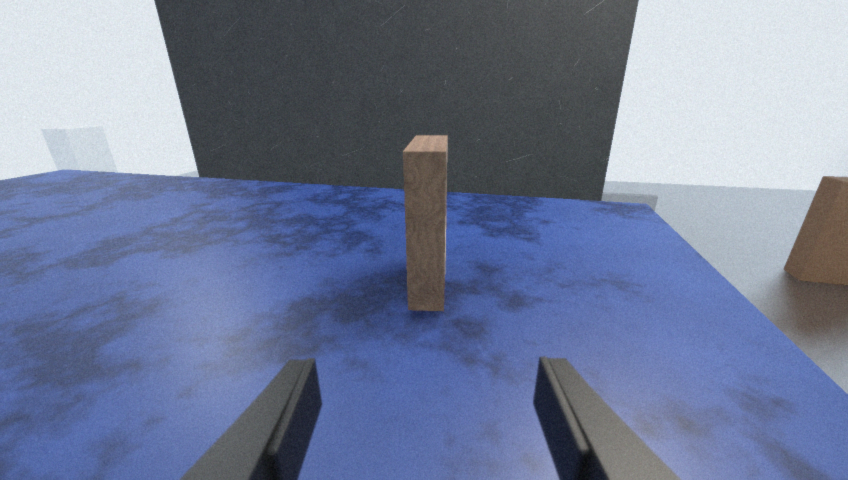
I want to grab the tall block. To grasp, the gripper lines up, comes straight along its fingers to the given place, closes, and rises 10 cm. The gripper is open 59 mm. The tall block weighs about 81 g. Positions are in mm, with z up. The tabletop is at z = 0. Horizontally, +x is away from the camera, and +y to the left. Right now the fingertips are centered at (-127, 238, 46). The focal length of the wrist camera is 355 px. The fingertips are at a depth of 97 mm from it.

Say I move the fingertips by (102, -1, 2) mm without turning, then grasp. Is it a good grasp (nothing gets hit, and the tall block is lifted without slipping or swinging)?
No.
